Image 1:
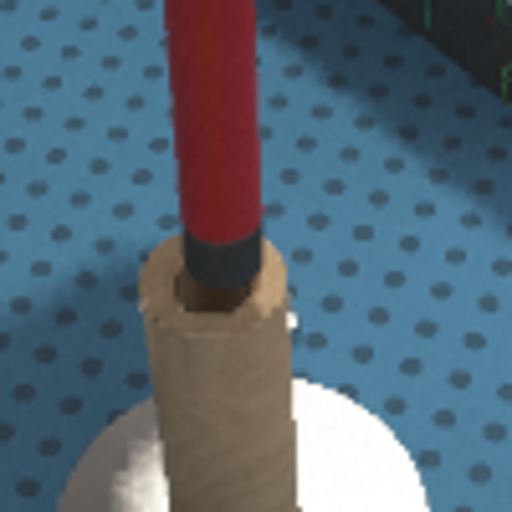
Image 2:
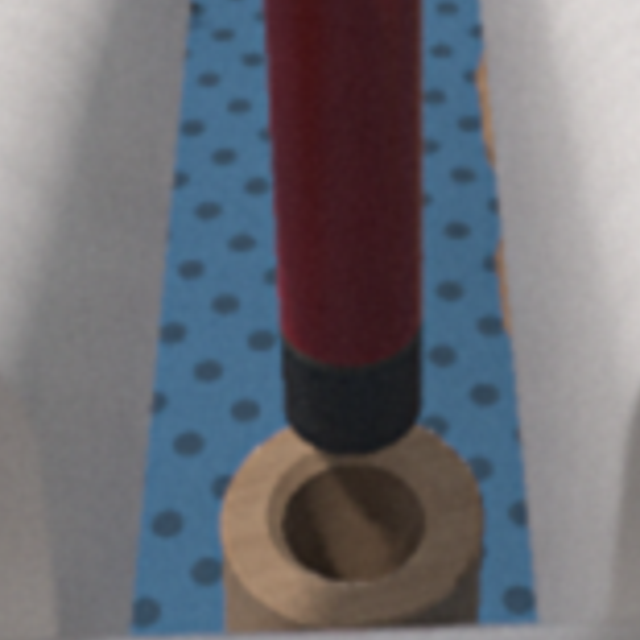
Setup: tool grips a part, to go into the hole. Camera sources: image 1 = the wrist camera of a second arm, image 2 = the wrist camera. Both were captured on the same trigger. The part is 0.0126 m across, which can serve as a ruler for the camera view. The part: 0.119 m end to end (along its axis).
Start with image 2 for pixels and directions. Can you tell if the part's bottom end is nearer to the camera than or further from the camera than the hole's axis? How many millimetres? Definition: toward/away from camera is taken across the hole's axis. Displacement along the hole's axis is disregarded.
4.3 mm further
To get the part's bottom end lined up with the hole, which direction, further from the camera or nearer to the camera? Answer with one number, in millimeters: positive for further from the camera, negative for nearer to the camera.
-4.3
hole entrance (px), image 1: [212, 279]
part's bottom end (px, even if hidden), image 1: [224, 262]
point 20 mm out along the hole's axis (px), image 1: [204, 195]
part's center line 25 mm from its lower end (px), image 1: [217, 152]
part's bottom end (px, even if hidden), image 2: [353, 408]
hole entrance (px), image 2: [353, 511]
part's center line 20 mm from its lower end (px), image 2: [349, 239]
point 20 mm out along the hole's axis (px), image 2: [354, 349]
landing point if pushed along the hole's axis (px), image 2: [353, 472]
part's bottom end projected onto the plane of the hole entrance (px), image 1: [227, 296]
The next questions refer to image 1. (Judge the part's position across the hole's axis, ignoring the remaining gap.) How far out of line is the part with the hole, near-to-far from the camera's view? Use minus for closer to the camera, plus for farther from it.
-3.8 mm
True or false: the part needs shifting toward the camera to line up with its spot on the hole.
False
